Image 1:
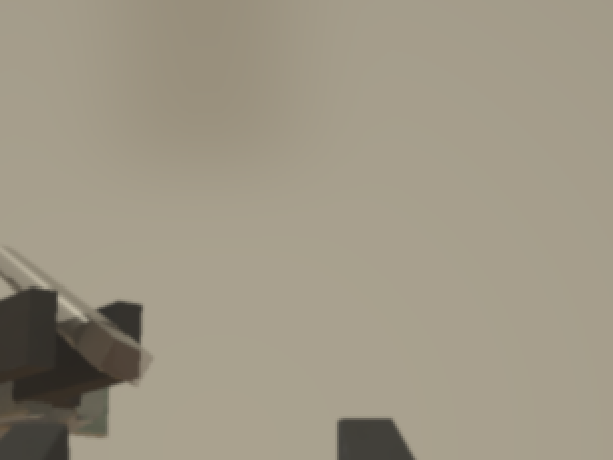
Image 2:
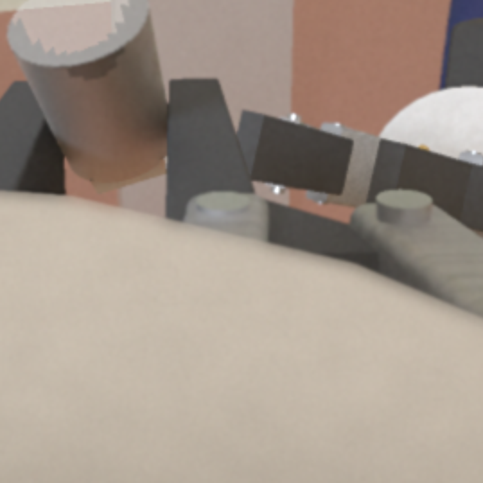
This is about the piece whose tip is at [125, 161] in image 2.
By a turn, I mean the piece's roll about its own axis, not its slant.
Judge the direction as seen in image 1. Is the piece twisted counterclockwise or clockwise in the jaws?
clockwise
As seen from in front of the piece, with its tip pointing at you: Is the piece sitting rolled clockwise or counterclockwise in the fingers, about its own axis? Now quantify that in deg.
16 deg clockwise
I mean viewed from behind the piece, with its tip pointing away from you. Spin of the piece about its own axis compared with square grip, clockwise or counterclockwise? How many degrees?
16 deg counterclockwise
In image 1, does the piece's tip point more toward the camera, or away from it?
toward
